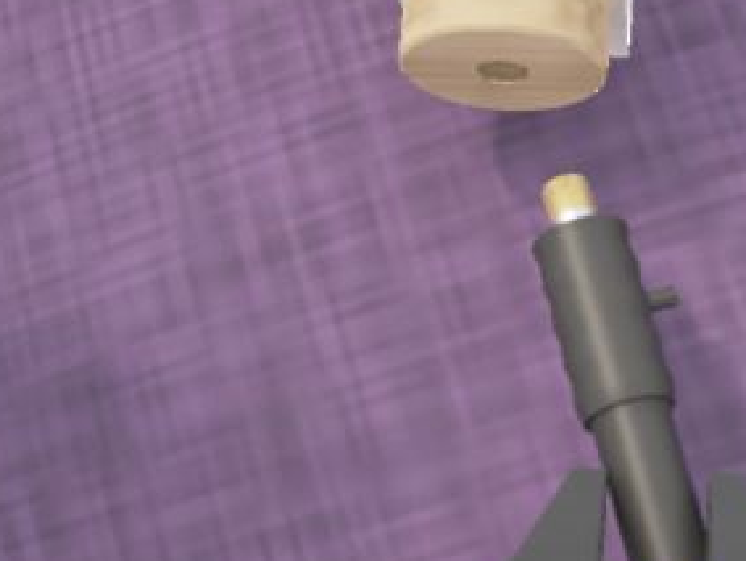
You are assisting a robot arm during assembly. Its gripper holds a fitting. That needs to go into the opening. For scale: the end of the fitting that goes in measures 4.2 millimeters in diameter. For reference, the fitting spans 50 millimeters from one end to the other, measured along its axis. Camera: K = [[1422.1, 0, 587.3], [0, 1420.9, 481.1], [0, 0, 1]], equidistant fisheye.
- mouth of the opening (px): (502, 72)
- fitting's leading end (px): (564, 186)
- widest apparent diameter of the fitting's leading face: 47 px
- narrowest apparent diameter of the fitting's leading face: 22 px
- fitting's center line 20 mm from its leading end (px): (623, 391)
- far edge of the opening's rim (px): (502, 82)
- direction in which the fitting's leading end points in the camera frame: [-0.25, -0.92, 0.29]
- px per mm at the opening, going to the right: 11.1

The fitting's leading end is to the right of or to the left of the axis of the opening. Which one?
right

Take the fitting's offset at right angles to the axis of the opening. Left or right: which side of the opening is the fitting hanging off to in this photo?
right

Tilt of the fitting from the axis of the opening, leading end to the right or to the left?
left

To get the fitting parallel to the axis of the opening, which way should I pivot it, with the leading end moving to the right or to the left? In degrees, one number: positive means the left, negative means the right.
-17

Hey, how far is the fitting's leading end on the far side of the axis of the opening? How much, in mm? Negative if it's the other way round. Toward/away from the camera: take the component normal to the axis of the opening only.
+0.4

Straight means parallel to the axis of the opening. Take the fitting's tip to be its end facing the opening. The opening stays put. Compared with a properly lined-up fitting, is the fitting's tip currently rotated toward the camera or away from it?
The tip is rotated 11° away from the camera.

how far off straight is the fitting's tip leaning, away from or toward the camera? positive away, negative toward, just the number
+11°
